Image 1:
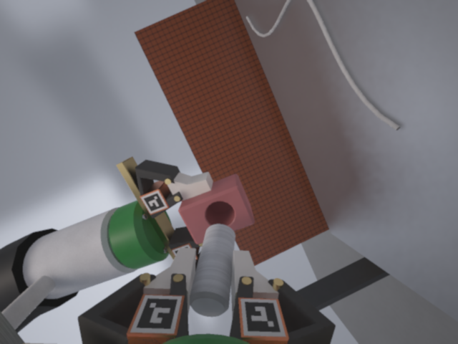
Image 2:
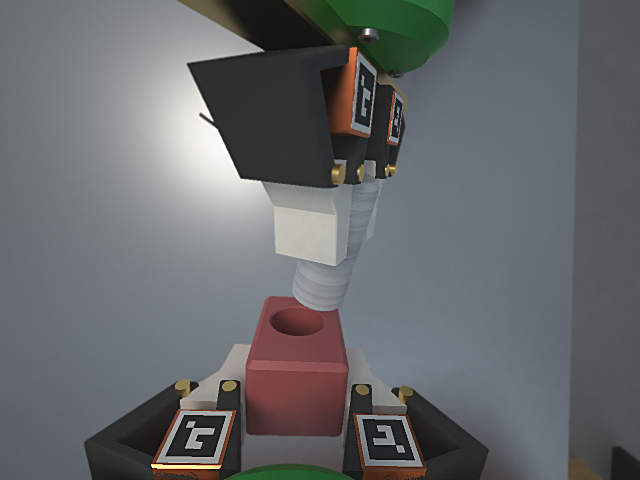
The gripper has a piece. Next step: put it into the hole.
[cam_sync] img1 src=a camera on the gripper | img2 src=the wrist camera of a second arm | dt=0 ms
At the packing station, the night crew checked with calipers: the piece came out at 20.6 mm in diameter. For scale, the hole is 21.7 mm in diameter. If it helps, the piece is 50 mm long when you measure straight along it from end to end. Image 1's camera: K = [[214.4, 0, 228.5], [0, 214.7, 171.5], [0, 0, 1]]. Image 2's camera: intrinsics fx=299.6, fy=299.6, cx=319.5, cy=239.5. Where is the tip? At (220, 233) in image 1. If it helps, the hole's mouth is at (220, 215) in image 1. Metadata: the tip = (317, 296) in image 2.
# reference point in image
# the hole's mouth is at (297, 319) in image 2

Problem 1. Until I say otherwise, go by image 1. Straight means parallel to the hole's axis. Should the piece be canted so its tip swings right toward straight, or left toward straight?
Left
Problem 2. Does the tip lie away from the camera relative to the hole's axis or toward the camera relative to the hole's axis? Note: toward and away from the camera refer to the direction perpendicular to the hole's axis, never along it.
away
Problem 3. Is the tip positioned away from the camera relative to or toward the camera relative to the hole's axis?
away
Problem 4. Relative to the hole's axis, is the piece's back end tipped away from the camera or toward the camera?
away
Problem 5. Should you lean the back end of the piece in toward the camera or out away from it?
toward
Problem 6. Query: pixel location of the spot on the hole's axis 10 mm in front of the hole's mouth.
(219, 222)
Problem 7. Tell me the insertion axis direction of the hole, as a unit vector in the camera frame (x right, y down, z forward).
[-0.02, -0.30, 0.95]
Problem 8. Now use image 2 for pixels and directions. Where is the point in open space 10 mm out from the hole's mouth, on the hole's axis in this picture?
(298, 297)
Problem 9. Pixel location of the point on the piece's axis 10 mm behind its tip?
(322, 276)
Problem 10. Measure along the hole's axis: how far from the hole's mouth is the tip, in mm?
11.7 mm
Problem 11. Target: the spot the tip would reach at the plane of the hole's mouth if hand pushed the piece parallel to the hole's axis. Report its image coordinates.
(315, 323)
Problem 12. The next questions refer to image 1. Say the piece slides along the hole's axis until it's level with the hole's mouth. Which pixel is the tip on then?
(220, 224)
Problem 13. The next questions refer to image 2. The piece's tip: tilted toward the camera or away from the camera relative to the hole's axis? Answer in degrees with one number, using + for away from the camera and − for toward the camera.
10.7
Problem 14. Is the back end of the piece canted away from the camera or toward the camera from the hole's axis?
toward
